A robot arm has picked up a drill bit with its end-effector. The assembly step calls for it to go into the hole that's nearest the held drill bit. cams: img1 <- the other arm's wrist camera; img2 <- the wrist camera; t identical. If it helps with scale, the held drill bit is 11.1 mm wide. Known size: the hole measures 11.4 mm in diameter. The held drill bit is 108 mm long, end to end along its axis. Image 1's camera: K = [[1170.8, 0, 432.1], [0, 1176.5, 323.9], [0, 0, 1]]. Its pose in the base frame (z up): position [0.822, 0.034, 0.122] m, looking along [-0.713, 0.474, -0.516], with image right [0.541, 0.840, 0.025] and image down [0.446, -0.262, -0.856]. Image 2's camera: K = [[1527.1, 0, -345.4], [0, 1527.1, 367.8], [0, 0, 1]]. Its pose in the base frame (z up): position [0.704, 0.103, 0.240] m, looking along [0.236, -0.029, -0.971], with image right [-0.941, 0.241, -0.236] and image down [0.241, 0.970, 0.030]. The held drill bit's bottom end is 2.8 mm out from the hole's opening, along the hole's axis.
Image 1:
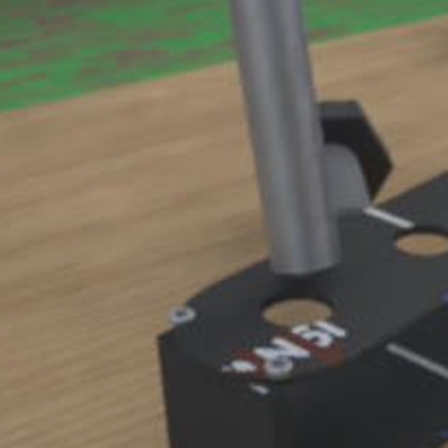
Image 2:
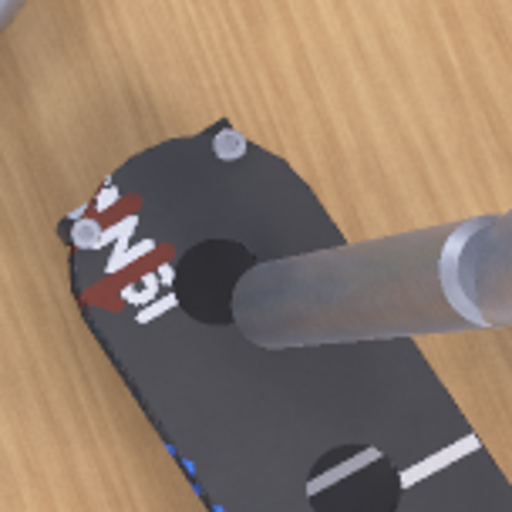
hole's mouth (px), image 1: (297, 307)
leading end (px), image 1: (307, 271)
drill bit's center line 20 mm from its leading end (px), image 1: (287, 146)
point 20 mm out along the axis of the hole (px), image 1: (292, 189)
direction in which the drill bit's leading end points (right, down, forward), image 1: [0.13, 0.95, 0.28]
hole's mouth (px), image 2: (218, 282)
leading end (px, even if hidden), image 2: (269, 305)
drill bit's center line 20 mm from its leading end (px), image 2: (349, 293)
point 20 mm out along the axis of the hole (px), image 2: (238, 277)
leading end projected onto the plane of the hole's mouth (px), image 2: (266, 305)
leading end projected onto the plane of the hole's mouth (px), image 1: (308, 286)

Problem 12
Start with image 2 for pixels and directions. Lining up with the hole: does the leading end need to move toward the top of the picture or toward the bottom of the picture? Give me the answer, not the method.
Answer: up

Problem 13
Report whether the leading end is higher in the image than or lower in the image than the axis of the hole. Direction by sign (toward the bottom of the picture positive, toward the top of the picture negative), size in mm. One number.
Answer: 3.1

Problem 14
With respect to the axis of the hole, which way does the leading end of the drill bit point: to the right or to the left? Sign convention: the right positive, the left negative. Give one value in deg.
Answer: -17

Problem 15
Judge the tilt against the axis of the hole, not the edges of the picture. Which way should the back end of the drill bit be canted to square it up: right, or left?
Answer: It should be canted left.

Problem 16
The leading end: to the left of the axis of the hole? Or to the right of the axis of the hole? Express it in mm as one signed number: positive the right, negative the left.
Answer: 6.0

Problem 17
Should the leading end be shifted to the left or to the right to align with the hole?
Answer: left
